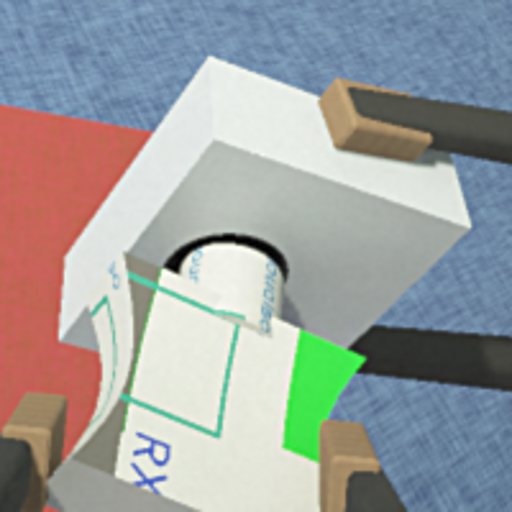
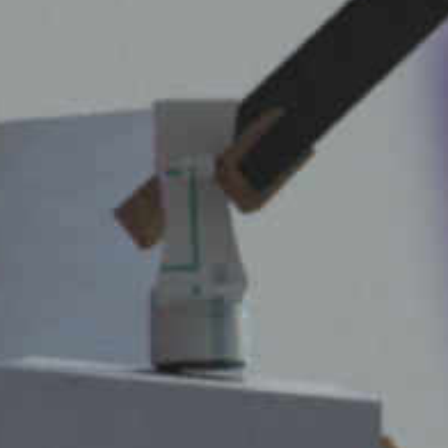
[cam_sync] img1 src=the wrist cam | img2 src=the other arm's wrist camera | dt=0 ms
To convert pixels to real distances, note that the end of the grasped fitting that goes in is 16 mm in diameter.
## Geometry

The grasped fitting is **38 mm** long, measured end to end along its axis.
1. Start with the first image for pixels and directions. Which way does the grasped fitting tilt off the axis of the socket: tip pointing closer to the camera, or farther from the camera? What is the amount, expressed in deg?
Closer, 1°
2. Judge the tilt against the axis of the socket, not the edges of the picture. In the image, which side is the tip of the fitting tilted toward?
Right
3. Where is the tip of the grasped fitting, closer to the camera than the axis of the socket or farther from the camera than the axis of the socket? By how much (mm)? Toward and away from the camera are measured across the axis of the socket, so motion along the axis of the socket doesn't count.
Closer, 1.7 mm
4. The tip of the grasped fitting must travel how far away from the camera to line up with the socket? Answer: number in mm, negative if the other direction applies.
+1.7
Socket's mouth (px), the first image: (225, 274)
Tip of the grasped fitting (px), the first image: (232, 275)
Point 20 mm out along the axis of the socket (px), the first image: (232, 395)
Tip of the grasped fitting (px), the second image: (199, 365)
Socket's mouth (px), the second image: (185, 374)
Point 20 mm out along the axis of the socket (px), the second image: (196, 247)
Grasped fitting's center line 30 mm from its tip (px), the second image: (194, 185)
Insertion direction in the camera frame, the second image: [-0.09, 0.94, -0.32]
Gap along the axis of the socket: 1.5 mm
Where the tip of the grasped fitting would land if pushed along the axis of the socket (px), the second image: (198, 375)
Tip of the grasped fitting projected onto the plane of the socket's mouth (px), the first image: (232, 266)
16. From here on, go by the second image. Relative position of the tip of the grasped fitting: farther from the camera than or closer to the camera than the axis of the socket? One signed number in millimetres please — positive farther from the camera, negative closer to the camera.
-0.1
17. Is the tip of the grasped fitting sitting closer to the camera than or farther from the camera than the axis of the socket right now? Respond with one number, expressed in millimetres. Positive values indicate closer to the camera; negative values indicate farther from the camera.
+0.1
